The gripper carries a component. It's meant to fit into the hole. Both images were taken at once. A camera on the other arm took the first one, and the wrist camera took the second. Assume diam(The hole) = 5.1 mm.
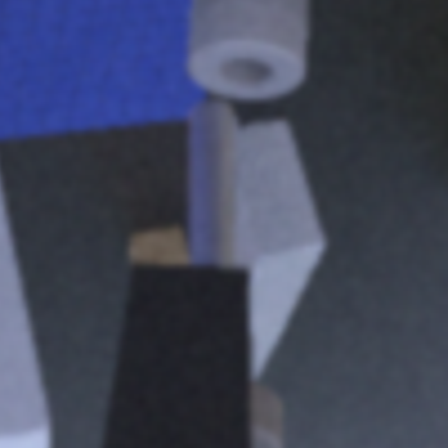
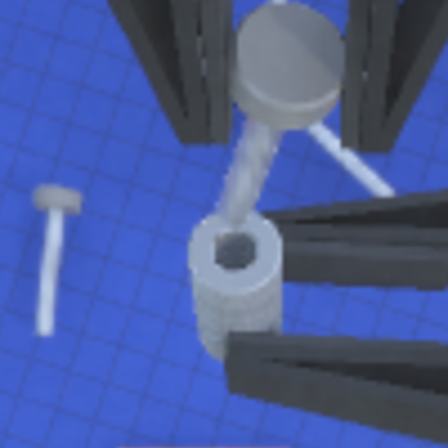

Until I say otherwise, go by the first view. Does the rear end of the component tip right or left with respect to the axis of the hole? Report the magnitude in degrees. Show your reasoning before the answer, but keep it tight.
Tip at (212, 113)
10 mm back along its center line: (212, 201)
If it were straight, that would be at (205, 211)
The difference has a component of 6.9 px right
At about 11.08 px/mm, that's 6.9 / 11.08 = 0.6 mm
Its rear end leans asin(0.6 / 10) = 3° that way, so its tip points left
Answer: Right, 3°

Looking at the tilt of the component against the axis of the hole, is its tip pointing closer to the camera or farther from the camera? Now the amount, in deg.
Farther, 11°
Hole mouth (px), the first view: (245, 73)
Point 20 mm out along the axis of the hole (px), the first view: (233, 271)
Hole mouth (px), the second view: (234, 249)
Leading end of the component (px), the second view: (234, 209)
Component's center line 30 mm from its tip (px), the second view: (283, 77)
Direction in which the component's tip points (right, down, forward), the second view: [-0.21, 0.27, 0.94]
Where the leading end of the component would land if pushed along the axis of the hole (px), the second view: (236, 227)
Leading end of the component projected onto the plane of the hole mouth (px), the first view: (215, 72)
